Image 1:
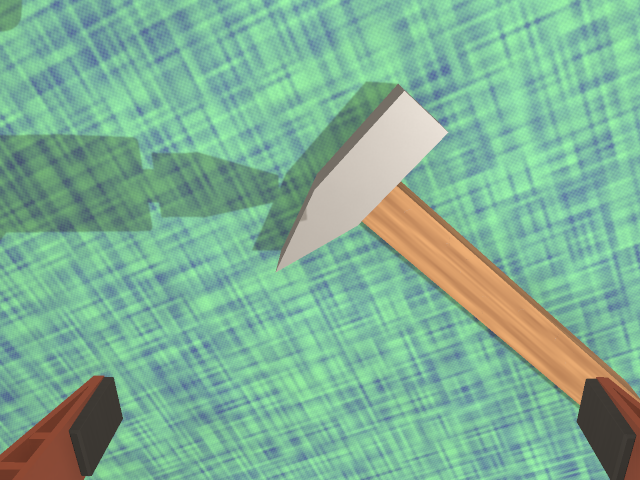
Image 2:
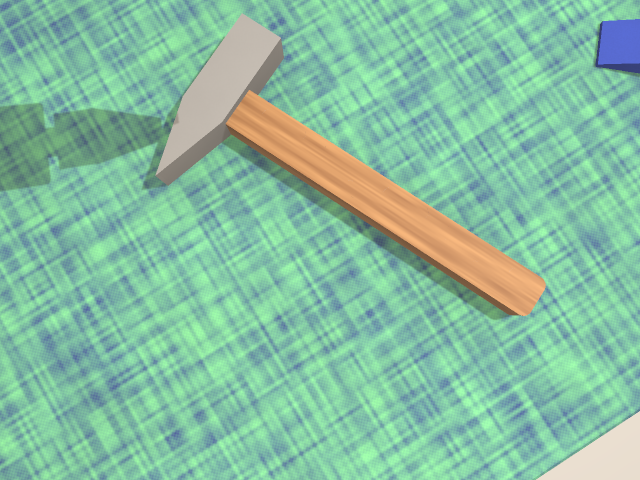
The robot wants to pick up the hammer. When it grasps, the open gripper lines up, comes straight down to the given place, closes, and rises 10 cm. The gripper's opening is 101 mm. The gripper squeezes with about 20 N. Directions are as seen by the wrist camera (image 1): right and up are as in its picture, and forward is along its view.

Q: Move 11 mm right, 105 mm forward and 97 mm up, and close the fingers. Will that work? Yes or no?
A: No
